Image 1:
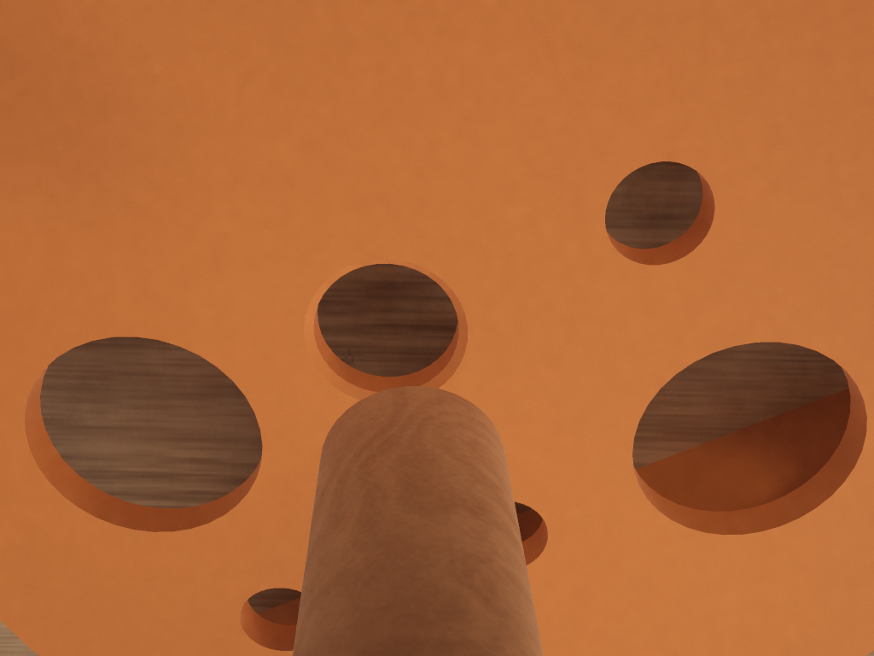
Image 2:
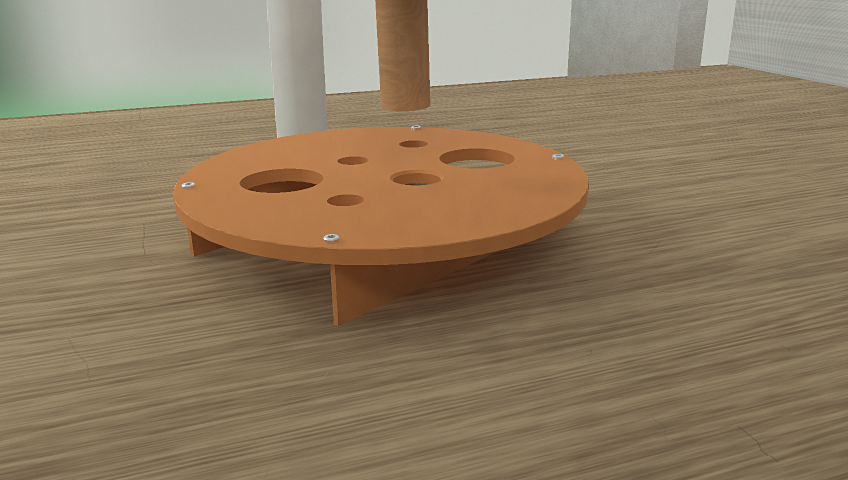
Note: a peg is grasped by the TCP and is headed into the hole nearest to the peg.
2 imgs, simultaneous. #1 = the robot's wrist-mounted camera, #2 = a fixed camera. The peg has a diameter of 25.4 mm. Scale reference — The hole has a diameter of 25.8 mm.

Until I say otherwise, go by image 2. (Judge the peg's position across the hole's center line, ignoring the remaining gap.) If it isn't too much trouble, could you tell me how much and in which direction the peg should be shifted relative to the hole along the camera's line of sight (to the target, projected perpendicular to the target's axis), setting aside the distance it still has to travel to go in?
1.9 mm away from the camera

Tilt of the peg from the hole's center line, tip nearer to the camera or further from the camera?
further

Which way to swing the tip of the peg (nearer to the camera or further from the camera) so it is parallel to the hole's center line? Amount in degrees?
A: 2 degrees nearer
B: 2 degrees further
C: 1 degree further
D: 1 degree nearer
A

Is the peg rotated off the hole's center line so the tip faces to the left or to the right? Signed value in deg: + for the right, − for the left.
1
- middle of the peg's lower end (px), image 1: (413,466)
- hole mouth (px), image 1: (386,334)
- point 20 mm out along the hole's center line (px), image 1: (380,394)
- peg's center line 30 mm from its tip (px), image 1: (417,628)
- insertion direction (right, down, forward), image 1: [-0.01, -0.46, 0.89]
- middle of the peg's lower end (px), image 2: (405,105)
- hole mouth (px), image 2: (416,177)
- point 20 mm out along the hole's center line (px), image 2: (416,140)
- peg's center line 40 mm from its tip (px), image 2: (402,25)
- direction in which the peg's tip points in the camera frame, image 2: [0.03, 0.92, 0.40]
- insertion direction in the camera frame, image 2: [0.01, 0.93, 0.37]
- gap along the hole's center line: 39.0 mm
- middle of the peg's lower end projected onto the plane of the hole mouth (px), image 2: (407,178)
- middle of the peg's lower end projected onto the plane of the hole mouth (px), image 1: (417,334)

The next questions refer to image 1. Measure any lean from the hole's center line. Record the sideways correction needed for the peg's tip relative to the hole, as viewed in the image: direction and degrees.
Right, 2°

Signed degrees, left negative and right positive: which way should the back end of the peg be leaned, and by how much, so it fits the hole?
-2°
